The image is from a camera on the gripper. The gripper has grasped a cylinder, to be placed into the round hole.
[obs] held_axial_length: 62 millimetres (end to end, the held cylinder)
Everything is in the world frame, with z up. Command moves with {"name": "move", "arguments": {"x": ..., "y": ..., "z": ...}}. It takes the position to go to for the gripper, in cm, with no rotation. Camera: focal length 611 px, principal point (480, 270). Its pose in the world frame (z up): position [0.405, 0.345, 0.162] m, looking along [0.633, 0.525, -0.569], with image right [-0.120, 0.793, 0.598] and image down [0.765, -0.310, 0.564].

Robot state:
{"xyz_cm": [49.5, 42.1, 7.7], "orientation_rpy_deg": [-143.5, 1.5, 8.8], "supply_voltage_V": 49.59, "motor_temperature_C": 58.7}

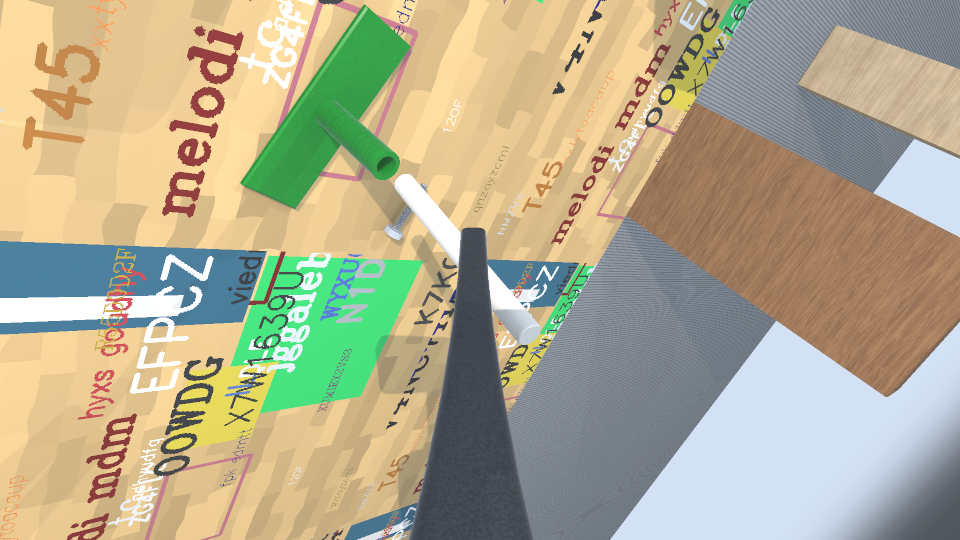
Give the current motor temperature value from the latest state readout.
58.7 C
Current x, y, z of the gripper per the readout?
[49.5, 42.1, 7.7]
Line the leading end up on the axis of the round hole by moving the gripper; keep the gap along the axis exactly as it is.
{"name": "move", "arguments": {"x": 49.5, "y": 42.1, "z": 7.7}}
